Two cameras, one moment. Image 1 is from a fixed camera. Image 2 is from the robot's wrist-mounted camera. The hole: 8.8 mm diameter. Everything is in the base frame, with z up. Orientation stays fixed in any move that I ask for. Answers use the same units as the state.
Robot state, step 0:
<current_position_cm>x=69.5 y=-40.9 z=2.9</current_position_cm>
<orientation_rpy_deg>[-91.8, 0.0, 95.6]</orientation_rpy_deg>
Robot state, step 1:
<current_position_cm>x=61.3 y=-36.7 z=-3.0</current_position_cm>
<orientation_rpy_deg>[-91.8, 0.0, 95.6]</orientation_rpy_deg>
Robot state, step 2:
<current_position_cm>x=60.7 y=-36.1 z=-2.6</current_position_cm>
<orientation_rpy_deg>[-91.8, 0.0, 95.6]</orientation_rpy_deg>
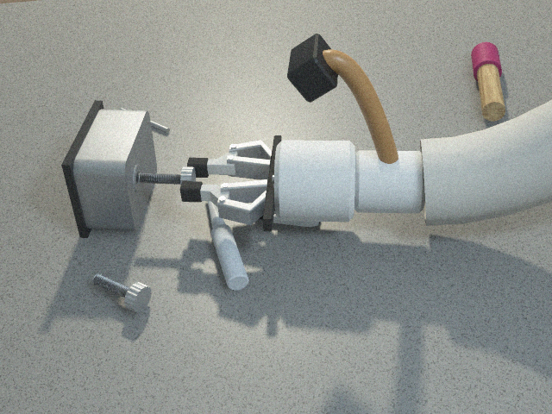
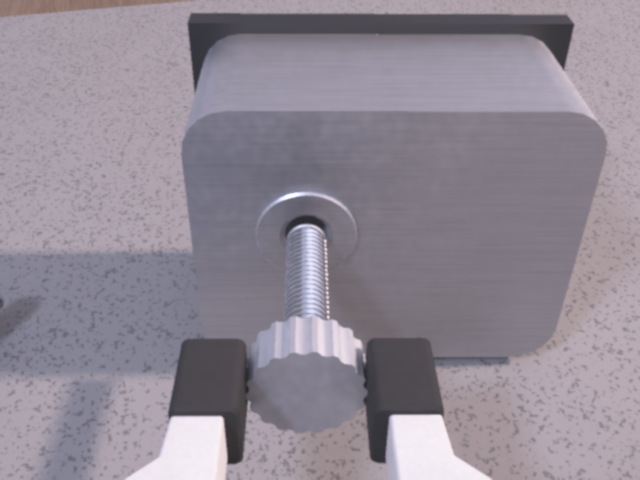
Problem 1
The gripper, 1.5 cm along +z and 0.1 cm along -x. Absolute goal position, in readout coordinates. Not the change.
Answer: x=60.6 y=-36.1 z=-1.1
